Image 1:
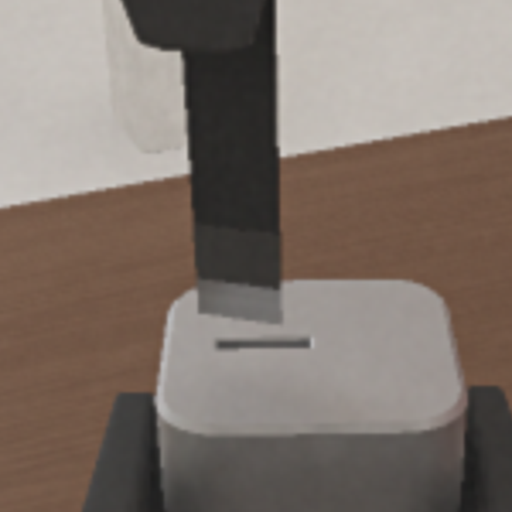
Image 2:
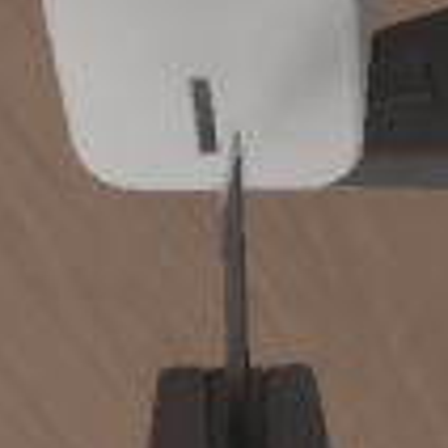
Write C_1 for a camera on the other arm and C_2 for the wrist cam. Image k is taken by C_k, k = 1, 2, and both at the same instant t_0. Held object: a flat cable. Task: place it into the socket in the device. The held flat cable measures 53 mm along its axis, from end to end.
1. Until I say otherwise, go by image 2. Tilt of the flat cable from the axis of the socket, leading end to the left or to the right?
left
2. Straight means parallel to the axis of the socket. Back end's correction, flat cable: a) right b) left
b
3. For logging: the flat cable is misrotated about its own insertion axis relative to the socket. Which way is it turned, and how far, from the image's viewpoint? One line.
clockwise 16 degrees
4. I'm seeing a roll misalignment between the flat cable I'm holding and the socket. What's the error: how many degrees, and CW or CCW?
16° CW
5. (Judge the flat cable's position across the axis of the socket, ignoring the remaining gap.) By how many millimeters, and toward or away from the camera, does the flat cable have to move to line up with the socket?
1.4 mm toward the camera.
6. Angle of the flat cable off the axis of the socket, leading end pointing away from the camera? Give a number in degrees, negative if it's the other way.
2
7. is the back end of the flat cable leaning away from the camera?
no
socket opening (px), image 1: (263, 342)
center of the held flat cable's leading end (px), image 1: (240, 317)
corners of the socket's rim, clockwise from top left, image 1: (217, 339), (310, 337), (310, 346), (216, 347)
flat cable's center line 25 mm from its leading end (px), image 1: (229, 71)
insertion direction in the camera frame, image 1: [0.02, 0.83, 0.55]
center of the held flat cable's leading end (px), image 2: (230, 162)
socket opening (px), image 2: (204, 117)
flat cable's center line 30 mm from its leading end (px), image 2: (237, 385)
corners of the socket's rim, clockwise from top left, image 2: (190, 80), (208, 79), (217, 153), (200, 153)
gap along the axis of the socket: 0.0045 m
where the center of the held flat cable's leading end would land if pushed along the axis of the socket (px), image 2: (235, 133)
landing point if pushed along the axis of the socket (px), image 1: (241, 357)
